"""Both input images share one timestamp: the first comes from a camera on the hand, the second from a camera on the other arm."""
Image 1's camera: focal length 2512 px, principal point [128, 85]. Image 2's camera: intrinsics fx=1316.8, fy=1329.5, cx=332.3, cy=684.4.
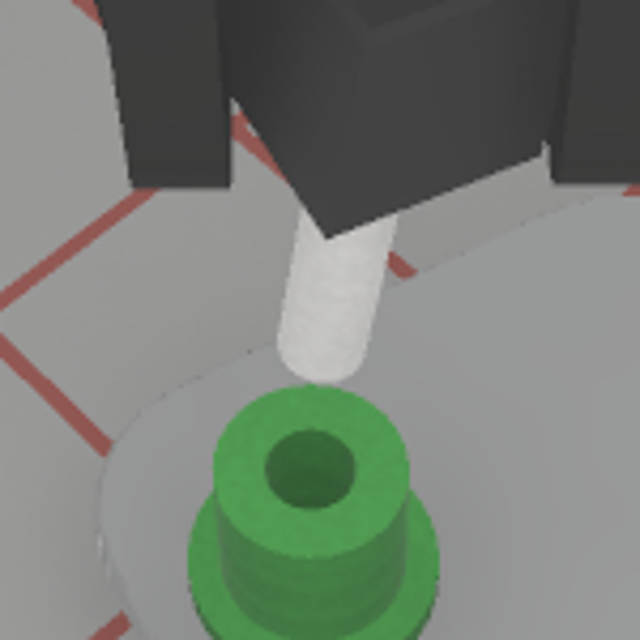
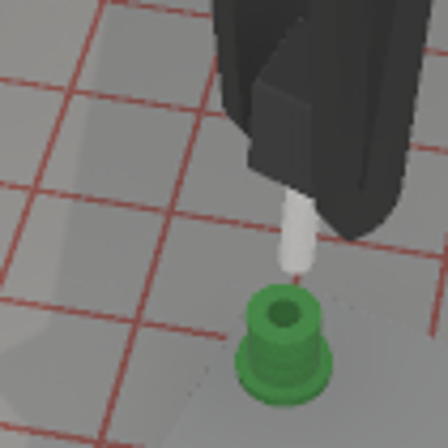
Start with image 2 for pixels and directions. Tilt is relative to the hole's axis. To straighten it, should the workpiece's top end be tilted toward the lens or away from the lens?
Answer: Away from the lens, 6 degrees.
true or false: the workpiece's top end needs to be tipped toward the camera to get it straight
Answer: false
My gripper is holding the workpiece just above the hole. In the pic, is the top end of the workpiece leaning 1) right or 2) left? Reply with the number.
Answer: 1
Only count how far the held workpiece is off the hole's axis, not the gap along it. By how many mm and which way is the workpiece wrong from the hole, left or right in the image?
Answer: 1.7 mm right
